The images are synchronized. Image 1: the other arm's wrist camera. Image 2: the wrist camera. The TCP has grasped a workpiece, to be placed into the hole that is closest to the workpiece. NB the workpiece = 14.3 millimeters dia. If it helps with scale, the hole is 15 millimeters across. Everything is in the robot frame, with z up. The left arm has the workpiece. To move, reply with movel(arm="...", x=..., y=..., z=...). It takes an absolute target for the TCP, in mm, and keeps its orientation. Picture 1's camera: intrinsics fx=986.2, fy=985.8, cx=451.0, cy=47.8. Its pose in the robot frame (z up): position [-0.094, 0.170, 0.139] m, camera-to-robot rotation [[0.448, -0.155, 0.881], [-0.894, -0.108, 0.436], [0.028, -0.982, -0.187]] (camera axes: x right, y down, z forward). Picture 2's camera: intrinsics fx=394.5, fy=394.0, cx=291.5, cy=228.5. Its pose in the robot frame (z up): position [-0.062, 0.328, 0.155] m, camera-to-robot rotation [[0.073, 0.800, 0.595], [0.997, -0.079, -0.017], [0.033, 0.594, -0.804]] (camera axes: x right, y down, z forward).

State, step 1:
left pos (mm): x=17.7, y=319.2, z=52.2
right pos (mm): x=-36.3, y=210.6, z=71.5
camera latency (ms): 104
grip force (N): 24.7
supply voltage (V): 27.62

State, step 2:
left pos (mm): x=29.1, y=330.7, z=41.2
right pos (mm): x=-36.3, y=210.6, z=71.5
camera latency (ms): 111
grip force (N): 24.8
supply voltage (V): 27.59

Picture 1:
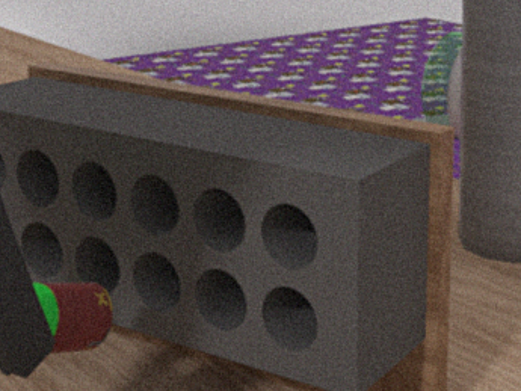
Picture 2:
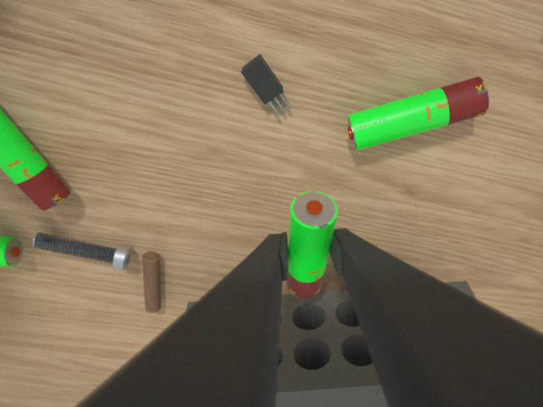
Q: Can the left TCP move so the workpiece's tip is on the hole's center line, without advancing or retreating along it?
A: movel(arm="left", x=29.1, y=331.6, z=40.7)
